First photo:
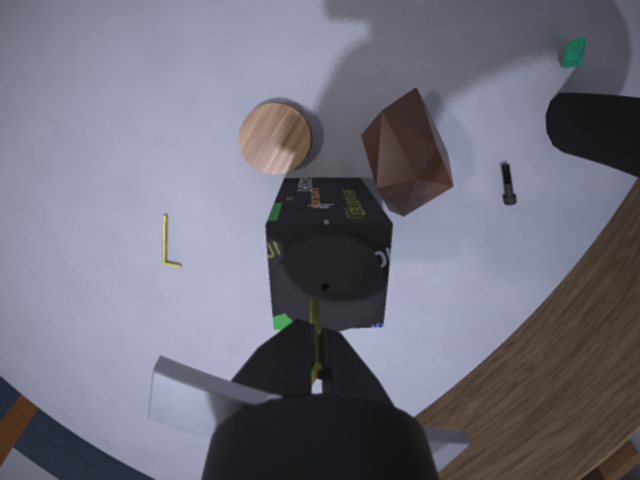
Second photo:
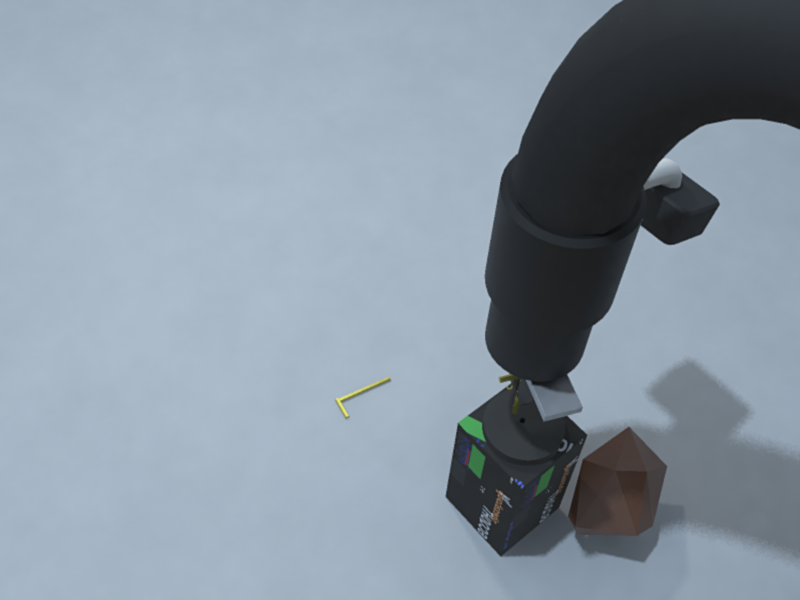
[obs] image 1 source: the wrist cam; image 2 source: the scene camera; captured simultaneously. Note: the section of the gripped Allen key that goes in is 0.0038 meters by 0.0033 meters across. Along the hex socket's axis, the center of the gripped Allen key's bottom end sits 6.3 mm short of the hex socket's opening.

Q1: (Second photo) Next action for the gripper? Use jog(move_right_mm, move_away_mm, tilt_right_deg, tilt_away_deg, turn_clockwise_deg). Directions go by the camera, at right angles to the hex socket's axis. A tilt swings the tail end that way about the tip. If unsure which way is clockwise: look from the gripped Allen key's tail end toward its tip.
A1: jog(6.3, -0.4, 0, 0, -23)
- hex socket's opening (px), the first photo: (325, 287)
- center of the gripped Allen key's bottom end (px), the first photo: (314, 300)
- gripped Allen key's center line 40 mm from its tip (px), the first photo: (315, 358)
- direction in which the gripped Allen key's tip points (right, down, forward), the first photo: [-0.03, -0.37, 0.93]
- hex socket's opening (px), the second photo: (522, 420)
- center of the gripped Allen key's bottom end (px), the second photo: (514, 412)
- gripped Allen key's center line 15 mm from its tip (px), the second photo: (517, 400)
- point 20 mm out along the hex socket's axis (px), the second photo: (527, 404)
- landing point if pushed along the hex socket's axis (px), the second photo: (513, 417)
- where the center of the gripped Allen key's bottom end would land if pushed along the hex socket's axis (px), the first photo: (314, 293)
